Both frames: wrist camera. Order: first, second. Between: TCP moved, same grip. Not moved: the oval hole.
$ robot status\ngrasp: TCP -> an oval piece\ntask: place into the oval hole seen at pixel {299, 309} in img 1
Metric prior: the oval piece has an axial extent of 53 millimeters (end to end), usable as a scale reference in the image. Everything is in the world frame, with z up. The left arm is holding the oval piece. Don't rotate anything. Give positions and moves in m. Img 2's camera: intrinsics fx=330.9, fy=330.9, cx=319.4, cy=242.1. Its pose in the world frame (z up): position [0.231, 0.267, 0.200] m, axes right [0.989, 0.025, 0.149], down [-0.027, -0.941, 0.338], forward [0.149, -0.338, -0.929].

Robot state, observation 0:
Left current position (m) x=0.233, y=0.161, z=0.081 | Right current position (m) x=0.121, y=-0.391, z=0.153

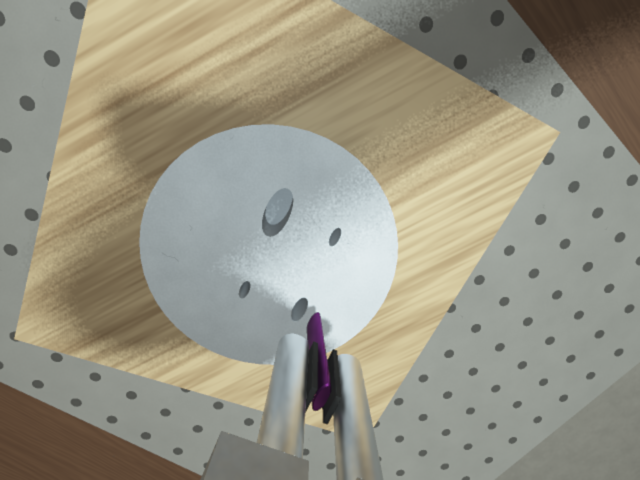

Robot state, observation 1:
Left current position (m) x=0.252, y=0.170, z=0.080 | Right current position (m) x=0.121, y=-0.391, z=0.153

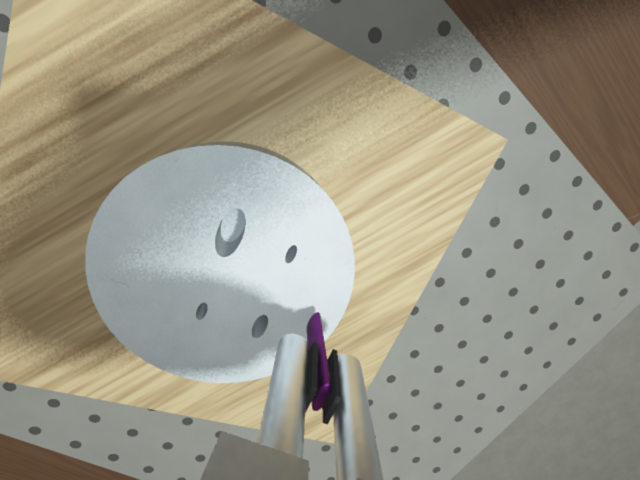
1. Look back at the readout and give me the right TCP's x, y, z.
x=0.121, y=-0.391, z=0.153

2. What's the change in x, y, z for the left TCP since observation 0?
x=0.019, y=0.009, z=-0.001

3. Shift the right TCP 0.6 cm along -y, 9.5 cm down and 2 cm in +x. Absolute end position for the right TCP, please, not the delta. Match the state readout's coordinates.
x=0.141, y=-0.397, z=0.058
